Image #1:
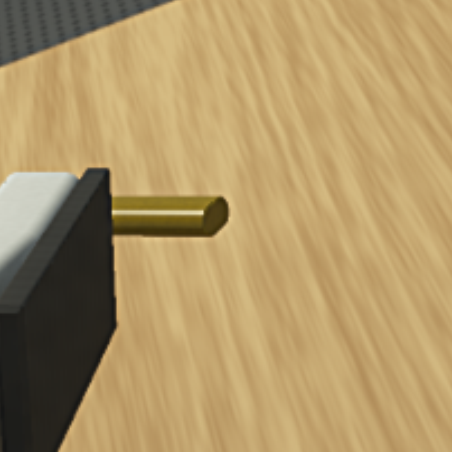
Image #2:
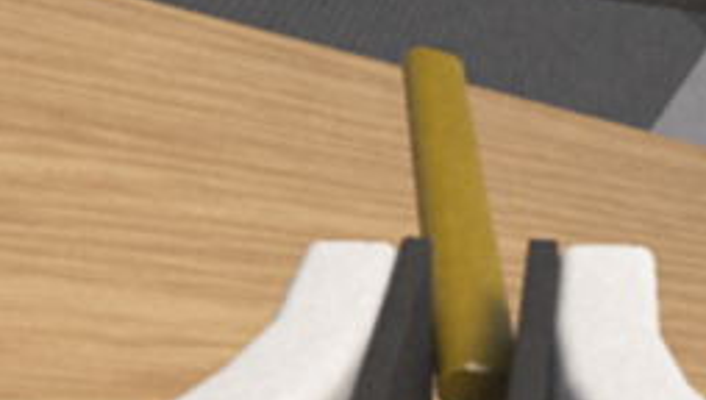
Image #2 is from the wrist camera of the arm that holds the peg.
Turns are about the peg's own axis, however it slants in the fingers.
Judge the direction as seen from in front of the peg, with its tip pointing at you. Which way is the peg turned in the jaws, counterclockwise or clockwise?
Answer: Counterclockwise

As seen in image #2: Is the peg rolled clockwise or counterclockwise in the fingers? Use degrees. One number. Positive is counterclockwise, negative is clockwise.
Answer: -18

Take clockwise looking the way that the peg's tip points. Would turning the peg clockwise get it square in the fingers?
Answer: No
